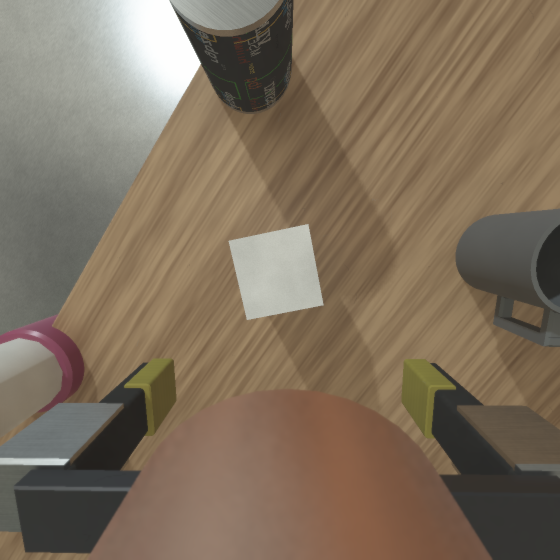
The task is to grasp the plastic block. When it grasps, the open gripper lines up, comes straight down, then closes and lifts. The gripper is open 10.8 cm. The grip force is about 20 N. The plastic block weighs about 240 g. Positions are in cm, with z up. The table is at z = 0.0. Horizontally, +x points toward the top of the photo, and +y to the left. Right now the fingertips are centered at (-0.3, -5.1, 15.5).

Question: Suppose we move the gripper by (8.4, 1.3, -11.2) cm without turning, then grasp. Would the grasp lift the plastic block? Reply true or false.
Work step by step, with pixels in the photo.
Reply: Open fingertips: (206, 216) and (337, 214)
Their height above the table: 4.3 cm
Way in: clear.
The fingers overlap it by 3.7 cm from their tips.
They meet a corner or a slope.
That's too steep for friction to hold.
Answer: false
